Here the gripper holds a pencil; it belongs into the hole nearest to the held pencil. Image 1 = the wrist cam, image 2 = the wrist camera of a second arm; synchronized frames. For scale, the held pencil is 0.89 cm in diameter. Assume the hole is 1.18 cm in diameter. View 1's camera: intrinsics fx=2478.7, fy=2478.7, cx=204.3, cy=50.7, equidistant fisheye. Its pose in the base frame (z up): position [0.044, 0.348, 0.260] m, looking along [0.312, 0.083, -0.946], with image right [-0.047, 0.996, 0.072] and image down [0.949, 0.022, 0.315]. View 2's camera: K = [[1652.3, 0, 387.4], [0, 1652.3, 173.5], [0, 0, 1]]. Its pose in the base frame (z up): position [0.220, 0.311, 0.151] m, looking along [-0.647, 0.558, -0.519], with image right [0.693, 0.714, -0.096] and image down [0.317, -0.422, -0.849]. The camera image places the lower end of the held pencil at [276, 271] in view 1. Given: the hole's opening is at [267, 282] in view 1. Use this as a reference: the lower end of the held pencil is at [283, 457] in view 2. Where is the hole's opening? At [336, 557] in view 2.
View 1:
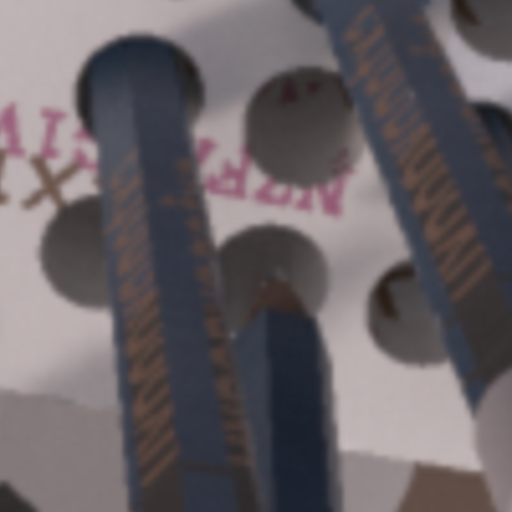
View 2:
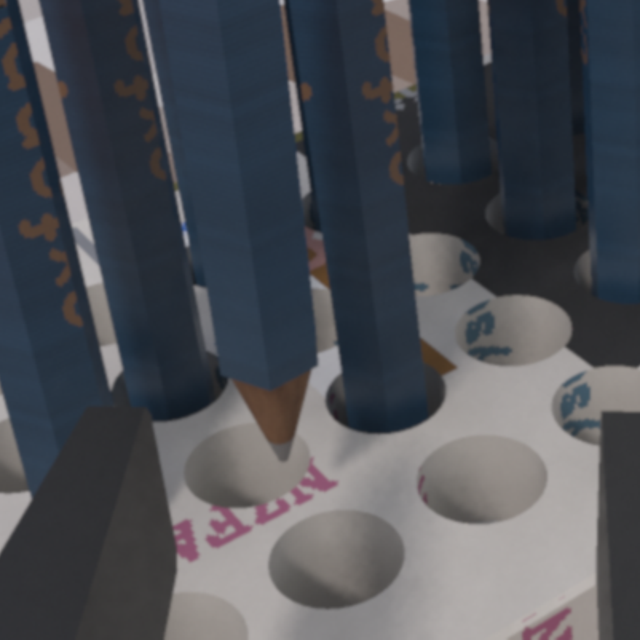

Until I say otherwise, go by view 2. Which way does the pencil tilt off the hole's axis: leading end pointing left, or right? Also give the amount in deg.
1° left
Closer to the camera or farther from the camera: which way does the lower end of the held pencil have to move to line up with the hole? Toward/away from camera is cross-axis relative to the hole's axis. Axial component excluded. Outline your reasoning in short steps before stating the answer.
View 2: leading end at [283, 457], hole at [336, 557]
View 1: leading end at [276, 271], hole at [267, 282]
Let g be the gap along the axis, d the offset away from view 2's camera, and s the offset to the right in view 2
s ≈ -3.1 mm
In view 2 it looks 8.9 mm out along the axis: 0.72 g + 0.69 d + 0.01 s = 8.9
In view 1 it looks -0.7 mm out along the axis: 0.41 g - 0.57 d + 0.71 s = -0.7
Solving: g = 8.8 mm, d = 3.7 mm
=> closer
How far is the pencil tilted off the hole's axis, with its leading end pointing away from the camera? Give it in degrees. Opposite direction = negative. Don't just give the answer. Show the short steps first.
If it were straight, the pencil would be seen about 50° from end-on
It's seen about 41° from end-on
Its back end leans 50 - 41 = 9° closer to the camera, so its leading end points farther from the camera
=> 9
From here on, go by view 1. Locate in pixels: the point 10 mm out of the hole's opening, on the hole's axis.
[277, 327]
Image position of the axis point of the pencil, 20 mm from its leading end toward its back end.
[282, 396]
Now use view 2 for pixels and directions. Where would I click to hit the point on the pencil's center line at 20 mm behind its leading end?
[260, 286]
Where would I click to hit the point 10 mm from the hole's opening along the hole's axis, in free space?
[322, 469]
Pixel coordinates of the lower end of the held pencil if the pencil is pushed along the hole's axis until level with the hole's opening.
[296, 533]
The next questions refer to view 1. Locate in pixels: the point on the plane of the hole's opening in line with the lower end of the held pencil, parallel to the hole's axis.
[266, 234]
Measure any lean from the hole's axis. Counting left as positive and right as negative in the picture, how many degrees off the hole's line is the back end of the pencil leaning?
6°
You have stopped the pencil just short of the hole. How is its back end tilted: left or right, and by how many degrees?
Left, 6°
